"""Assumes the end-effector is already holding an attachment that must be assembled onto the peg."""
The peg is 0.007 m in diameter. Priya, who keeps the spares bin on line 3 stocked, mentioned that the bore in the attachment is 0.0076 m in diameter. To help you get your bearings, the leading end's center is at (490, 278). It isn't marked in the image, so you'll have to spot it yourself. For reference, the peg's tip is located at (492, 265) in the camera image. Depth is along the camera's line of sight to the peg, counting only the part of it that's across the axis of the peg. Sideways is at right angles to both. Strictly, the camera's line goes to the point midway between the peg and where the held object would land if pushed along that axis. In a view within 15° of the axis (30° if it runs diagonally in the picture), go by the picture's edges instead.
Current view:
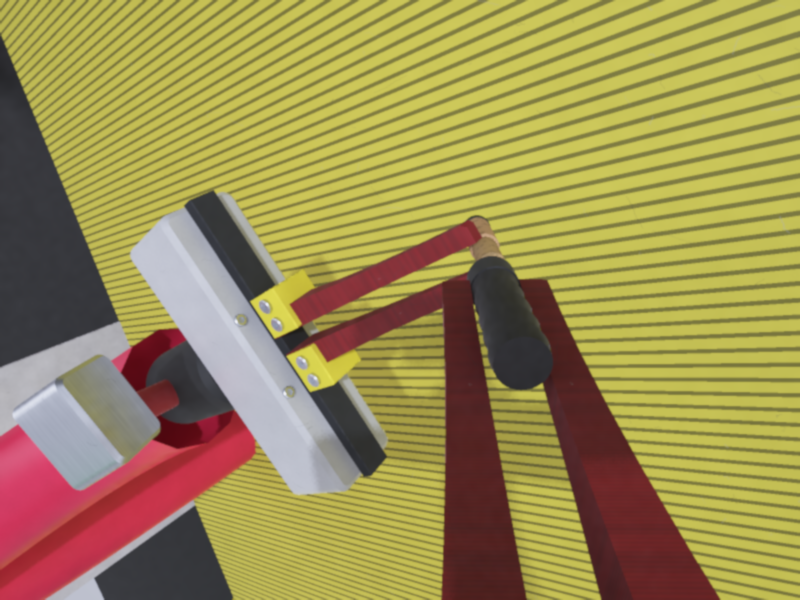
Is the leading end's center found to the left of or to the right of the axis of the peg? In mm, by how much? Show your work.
Leading end at (490, 278), peg at (492, 265)
Gap along the axis ≈ 11.8 mm
Pushed straight on, it lands at (485, 264)
Its miss has a component of 5.9 px to the left
Scale that way ≈ 3.97 px/mm
Offset = 5.9 / 3.97 = 1.5 mm
So: 1.5 mm left
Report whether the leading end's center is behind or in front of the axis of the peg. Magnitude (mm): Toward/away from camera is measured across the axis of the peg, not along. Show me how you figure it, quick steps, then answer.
Leading end at (490, 278), peg at (492, 265)
Gap along the axis ≈ 11.8 mm
Pushed straight on, it lands at (485, 264)
Its miss has a component of 3.5 px toward the viewer
Scale that way ≈ 3.73 px/mm
Offset = 3.5 / 3.73 = 0.9 mm
So: 0.9 mm in front
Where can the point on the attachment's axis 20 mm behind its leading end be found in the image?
(502, 309)
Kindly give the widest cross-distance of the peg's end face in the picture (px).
28
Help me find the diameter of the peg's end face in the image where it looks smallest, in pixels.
26
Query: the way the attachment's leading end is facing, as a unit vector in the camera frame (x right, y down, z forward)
[0.03, -0.35, 0.94]
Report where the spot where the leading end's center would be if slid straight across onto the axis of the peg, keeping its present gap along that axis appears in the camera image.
(498, 279)
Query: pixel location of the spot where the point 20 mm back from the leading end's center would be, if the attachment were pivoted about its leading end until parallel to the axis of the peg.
(502, 309)
